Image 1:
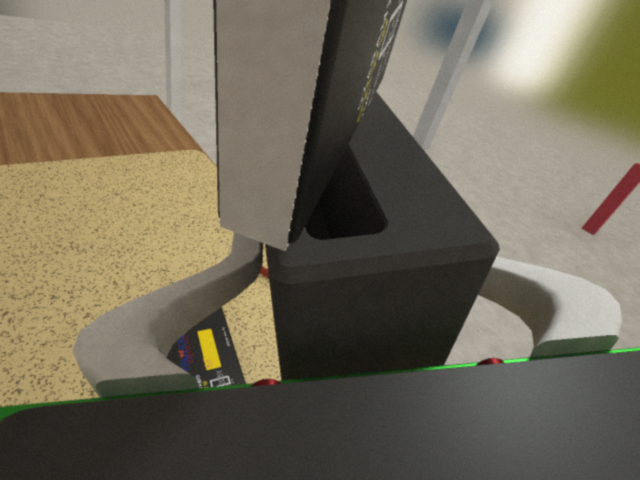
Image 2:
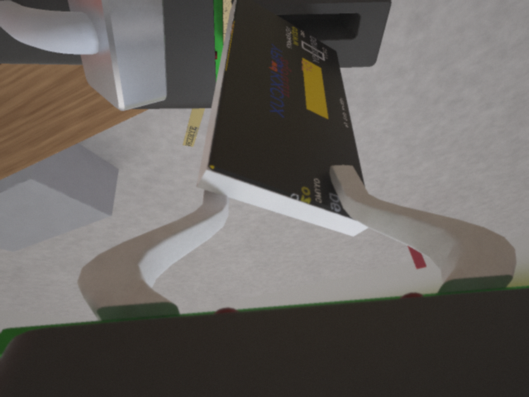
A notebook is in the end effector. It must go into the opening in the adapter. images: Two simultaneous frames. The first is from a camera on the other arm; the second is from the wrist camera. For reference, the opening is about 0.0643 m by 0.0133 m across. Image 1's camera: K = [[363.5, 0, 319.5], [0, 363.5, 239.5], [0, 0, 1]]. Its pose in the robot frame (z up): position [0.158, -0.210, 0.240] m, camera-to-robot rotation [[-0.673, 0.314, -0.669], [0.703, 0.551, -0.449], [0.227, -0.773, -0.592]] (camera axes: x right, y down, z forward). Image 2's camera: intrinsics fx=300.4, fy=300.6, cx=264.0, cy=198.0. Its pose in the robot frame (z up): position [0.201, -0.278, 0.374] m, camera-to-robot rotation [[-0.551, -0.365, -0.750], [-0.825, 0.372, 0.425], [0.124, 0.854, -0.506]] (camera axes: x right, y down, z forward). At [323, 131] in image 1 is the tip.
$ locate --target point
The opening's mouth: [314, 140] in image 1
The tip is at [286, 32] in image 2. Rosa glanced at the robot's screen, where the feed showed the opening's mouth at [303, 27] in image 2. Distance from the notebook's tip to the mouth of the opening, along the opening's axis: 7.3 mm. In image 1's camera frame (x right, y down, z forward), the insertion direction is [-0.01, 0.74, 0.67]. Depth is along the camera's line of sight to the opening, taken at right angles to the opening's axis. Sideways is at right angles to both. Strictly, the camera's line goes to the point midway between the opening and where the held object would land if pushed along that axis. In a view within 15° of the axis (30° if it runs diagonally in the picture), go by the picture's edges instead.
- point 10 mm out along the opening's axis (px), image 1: [315, 95]
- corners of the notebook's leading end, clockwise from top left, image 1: [343, 70], [378, 81], [286, 248], [221, 224]
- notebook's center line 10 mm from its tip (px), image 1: [335, 78]
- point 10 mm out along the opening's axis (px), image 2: [306, 34]
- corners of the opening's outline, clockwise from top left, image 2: [245, 16], [361, 13], [356, 38], [246, 42]
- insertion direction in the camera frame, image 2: [-0.08, -0.72, 0.69]
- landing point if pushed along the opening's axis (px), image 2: [284, 28]
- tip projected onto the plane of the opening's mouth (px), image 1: [323, 165]

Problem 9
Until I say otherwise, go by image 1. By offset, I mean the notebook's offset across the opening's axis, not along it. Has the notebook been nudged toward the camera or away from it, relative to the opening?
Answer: Toward it

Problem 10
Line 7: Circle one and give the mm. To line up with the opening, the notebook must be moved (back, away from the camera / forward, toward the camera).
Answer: Back, away from the camera, 10.4 mm

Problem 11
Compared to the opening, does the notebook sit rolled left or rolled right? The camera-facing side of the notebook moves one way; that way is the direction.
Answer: left

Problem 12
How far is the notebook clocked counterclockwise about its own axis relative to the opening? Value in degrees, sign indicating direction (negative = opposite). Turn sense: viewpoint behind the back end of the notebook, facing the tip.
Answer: -28

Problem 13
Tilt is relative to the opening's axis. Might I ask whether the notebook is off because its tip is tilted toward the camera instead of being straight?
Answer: No

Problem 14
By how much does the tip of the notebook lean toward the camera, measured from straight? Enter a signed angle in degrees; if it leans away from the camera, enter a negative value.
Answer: -4°

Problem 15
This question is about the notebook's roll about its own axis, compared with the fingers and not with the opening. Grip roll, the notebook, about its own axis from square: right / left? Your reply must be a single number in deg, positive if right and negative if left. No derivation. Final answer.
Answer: -28

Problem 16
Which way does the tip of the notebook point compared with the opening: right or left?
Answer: Left

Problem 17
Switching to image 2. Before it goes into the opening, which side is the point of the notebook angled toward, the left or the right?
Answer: It's angled toward the right.

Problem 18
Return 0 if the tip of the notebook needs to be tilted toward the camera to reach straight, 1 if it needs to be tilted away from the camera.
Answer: 1

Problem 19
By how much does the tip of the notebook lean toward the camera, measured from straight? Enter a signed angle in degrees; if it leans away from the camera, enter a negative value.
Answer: 5°
